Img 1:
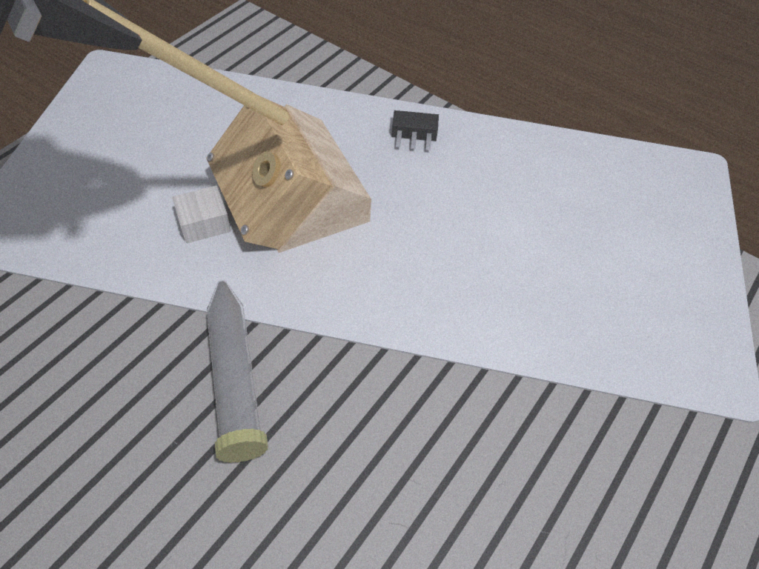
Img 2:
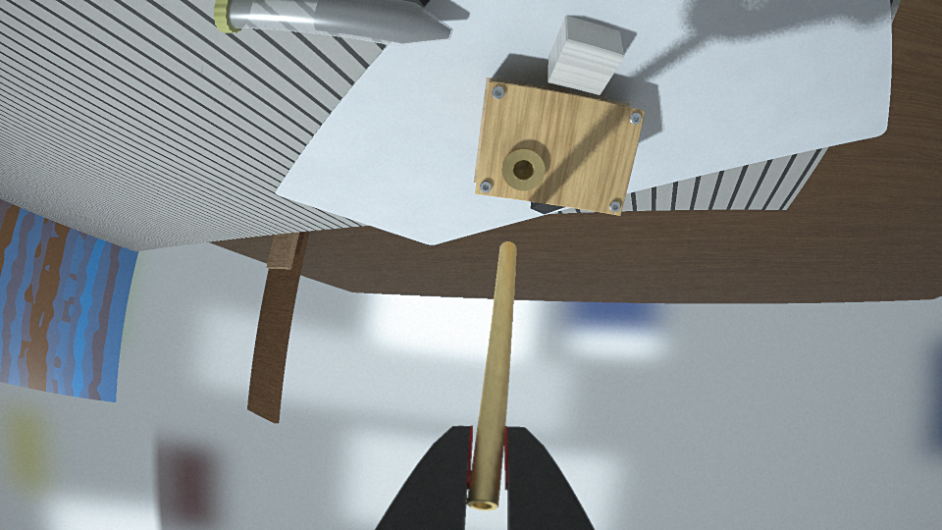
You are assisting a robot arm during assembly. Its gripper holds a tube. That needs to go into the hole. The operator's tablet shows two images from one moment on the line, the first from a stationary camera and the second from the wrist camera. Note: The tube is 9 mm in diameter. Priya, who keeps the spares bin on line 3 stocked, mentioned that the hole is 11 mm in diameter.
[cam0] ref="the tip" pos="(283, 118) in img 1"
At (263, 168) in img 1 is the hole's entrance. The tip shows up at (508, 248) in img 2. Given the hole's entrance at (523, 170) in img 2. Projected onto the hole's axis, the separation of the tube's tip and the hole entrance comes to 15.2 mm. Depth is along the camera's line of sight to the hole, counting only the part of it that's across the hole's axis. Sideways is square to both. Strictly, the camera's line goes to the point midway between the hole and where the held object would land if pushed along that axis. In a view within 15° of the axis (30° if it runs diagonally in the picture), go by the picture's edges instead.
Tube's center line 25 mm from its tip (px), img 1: (254, 102)
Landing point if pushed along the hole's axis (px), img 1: (301, 125)
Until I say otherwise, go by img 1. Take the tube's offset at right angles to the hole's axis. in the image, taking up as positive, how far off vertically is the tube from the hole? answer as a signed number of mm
+34.0 mm
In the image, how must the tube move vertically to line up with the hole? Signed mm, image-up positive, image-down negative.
-34.0 mm
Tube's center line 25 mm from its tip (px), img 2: (506, 276)
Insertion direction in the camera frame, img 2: [0.05, -0.47, 0.88]
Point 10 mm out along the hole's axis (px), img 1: (252, 164)
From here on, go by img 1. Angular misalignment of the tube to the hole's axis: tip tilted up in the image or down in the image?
Down
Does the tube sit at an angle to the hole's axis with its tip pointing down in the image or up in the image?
Down
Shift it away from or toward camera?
Away
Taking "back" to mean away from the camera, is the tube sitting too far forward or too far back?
too far forward
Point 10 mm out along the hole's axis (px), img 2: (525, 174)
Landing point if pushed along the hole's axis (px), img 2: (507, 237)
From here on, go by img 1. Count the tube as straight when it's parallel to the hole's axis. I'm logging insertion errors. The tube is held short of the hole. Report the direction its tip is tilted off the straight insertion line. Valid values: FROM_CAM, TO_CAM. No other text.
FROM_CAM
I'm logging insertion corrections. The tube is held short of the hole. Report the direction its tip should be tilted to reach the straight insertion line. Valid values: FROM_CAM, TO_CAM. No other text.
TO_CAM
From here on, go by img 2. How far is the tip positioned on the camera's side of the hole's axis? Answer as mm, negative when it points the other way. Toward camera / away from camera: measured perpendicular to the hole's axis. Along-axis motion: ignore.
-37.1
